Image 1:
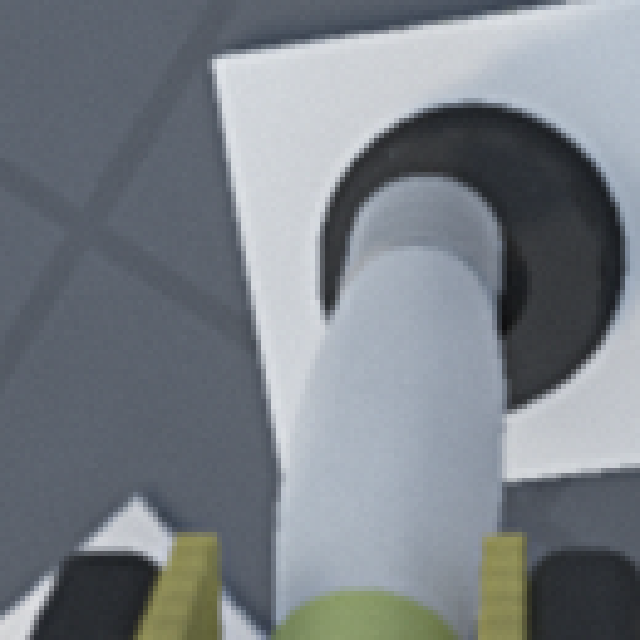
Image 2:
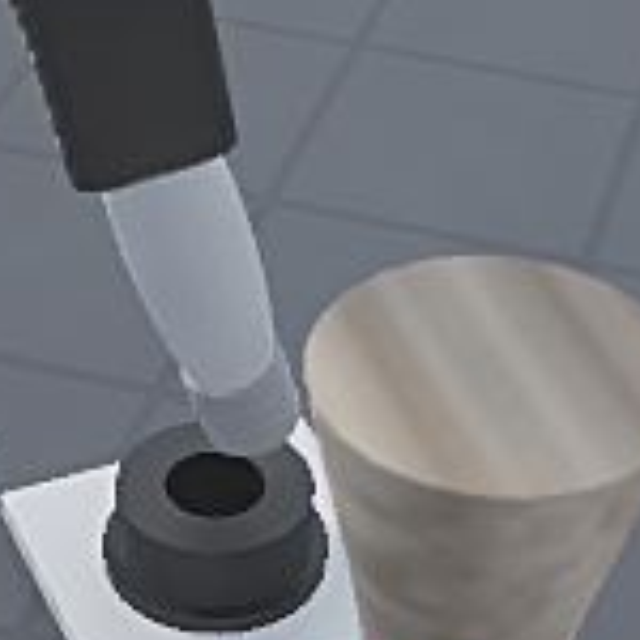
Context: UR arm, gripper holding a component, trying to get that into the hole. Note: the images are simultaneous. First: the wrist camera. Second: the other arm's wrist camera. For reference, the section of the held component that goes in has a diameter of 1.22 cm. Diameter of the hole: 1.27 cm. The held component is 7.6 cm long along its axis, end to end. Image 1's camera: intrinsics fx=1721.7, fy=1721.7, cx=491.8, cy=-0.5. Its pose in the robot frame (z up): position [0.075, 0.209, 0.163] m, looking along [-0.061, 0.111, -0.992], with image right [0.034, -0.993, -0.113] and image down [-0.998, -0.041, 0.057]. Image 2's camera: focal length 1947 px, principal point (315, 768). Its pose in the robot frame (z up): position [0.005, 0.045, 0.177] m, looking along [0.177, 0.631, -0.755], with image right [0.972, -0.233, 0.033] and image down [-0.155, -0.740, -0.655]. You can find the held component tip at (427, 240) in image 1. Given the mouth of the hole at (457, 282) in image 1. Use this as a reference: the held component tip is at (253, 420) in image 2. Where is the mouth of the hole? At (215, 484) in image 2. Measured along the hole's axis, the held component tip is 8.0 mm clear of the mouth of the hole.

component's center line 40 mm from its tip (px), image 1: (383, 548)
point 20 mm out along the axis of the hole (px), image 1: (421, 339)
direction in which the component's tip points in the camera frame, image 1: [0.03, -0.34, 0.94]
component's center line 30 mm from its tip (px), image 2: (186, 239)
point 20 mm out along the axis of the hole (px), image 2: (214, 353)
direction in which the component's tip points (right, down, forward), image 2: [0.22, 0.52, 0.83]
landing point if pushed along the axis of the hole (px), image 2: (253, 470)
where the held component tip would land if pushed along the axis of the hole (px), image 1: (441, 222)
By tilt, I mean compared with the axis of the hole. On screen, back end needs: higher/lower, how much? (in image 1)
Higher, 17°
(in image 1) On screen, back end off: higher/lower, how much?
Lower, 17°
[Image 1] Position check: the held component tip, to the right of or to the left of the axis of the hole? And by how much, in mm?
left, 1.4 mm
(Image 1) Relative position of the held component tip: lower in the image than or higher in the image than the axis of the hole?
higher
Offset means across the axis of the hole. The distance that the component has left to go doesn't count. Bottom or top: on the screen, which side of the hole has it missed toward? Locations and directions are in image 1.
top
